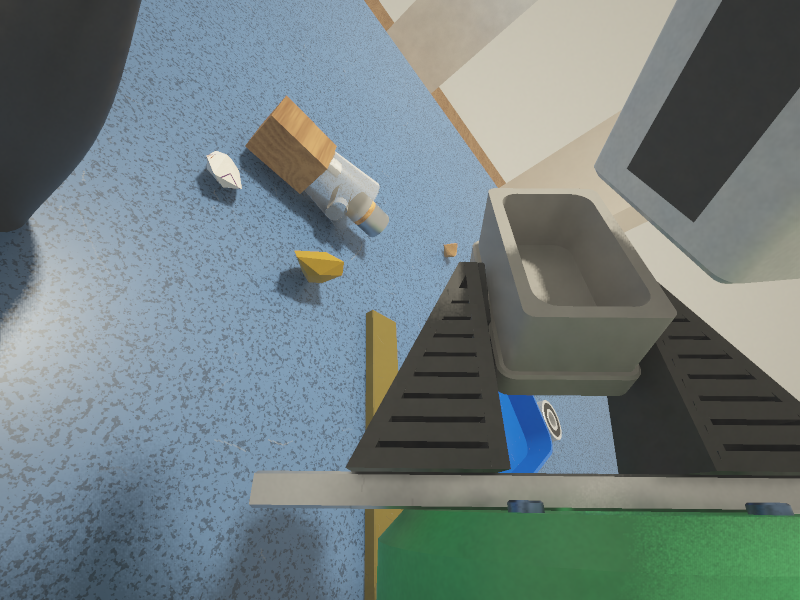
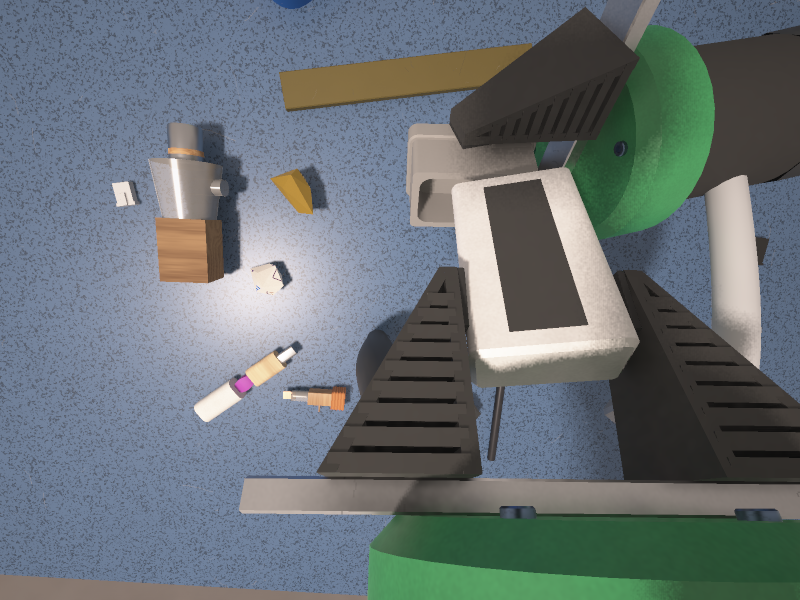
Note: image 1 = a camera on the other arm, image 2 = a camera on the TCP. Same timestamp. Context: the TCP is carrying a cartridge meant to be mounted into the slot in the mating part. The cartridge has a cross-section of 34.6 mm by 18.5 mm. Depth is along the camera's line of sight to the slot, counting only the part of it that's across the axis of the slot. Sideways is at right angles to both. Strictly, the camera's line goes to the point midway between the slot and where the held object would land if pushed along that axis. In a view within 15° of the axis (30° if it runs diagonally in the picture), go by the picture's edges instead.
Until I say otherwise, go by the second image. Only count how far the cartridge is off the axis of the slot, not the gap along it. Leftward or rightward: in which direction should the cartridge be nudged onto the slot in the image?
Leftward
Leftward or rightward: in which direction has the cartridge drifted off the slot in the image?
Rightward
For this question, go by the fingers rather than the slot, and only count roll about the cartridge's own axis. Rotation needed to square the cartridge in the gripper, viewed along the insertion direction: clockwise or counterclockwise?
Clockwise
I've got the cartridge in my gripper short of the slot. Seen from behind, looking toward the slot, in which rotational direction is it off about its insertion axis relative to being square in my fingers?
Counter-clockwise
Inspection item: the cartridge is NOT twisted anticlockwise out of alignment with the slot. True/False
False
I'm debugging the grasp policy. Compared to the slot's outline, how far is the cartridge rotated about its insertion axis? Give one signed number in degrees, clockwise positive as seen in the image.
-13°
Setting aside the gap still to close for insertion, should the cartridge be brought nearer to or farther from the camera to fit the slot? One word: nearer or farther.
farther
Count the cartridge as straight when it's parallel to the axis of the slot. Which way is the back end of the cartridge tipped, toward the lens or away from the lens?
Toward the lens
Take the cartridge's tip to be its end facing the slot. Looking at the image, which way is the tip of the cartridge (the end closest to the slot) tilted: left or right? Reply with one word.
left
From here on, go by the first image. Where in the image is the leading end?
[684, 218]
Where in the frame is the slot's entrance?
[566, 241]
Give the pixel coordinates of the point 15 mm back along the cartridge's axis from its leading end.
[749, 131]
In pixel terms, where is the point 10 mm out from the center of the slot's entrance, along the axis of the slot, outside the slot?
[582, 198]
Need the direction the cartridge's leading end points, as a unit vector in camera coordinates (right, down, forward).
[-0.11, 0.69, 0.71]
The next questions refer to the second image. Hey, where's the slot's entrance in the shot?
[470, 202]
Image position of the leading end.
[508, 197]
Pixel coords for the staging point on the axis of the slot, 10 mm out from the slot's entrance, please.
[472, 223]
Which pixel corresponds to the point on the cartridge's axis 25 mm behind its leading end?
[521, 255]
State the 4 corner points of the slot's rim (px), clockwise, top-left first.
[420, 178], [531, 181], [513, 223], [416, 221]
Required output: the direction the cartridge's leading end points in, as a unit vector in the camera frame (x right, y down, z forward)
[0.01, -0.81, 0.59]
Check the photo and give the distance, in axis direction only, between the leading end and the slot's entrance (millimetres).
11.4
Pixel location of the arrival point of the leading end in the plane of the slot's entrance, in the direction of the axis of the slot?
[503, 172]
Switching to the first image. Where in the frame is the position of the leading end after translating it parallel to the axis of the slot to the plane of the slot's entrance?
[652, 268]
